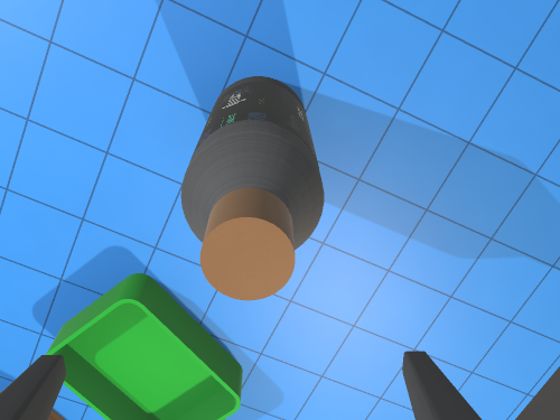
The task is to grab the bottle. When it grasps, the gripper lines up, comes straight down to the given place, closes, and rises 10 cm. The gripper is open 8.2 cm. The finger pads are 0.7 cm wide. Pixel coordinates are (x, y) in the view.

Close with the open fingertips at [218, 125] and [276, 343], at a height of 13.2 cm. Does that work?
Yes
